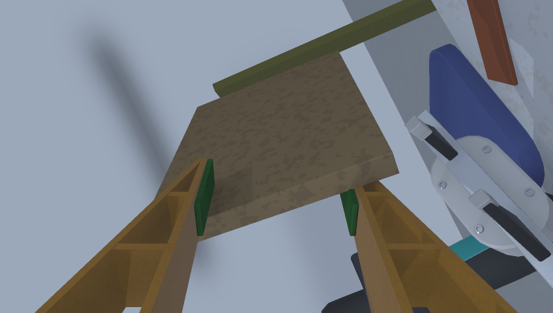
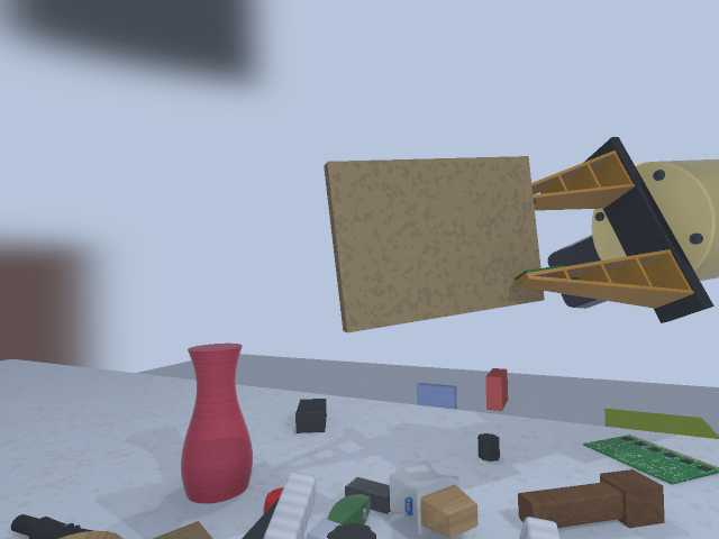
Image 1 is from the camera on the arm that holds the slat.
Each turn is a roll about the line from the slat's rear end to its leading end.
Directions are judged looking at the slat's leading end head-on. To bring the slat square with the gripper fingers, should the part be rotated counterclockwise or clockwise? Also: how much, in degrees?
counterclockwise, 23°
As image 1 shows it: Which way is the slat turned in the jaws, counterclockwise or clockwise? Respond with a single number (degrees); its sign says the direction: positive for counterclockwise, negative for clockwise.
23
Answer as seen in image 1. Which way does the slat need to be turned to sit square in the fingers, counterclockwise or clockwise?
clockwise
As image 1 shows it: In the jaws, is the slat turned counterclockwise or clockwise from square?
counterclockwise
